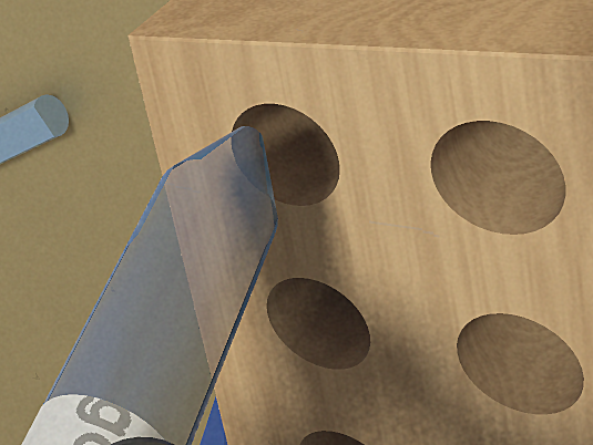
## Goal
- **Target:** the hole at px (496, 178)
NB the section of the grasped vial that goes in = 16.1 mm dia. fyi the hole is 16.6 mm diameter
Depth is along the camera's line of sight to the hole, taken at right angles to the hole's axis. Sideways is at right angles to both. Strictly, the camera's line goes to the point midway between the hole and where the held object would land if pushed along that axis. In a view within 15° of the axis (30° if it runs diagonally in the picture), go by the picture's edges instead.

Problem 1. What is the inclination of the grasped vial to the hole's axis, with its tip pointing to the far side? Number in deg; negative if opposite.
-1
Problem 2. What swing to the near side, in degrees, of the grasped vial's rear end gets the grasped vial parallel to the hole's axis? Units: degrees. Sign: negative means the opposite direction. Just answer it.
1
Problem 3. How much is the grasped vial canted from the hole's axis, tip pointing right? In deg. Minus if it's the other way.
-12
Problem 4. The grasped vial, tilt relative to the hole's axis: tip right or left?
left
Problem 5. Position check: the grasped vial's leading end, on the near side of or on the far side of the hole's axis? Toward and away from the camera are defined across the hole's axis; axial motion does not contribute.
far side
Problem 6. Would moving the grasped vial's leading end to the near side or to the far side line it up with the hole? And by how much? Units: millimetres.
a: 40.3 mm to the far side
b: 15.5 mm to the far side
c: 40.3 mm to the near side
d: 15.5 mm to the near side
d
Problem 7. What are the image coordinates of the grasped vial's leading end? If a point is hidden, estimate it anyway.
[249, 137]
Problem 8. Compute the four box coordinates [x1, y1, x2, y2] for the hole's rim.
[430, 120, 565, 234]
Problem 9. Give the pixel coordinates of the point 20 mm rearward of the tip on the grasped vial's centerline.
[203, 236]
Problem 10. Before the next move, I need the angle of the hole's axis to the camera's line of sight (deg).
37 degrees
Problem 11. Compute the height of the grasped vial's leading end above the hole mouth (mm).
4.3 mm
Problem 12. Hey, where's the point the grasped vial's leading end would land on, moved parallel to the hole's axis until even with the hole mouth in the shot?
[262, 122]
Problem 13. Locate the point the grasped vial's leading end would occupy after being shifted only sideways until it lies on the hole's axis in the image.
[485, 196]
